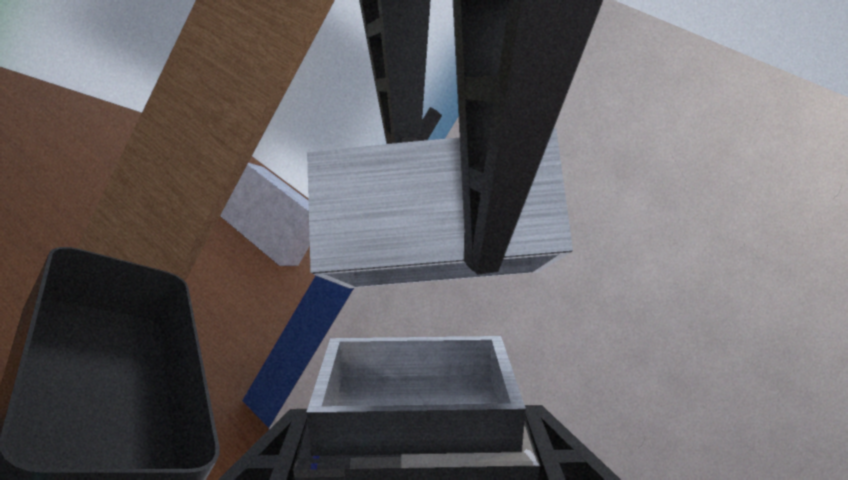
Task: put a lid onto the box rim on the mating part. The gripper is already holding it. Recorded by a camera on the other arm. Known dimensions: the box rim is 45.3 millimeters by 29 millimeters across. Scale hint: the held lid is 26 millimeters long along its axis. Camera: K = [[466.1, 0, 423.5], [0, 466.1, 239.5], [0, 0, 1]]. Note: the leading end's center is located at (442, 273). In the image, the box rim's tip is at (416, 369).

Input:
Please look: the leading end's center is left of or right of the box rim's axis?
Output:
Right
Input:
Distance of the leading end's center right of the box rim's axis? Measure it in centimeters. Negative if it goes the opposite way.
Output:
0.61
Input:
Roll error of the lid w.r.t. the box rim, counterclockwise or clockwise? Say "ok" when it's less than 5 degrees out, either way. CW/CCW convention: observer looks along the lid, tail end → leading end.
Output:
ok
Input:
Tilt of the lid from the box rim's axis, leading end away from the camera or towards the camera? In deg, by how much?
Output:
Towards, 30 degrees
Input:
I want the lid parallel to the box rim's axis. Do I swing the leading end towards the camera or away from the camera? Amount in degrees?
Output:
Away, 30 degrees
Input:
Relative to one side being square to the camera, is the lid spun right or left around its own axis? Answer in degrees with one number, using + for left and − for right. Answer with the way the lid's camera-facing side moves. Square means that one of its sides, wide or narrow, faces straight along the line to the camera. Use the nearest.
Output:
1
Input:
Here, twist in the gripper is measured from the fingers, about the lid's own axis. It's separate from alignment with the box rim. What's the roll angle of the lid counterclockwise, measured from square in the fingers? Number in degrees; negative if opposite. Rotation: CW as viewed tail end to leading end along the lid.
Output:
-21
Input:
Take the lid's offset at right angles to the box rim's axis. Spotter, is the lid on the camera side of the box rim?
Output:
No
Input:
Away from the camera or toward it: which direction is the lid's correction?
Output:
Toward the camera.
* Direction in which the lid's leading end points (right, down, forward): [0.08, 0.98, -0.19]
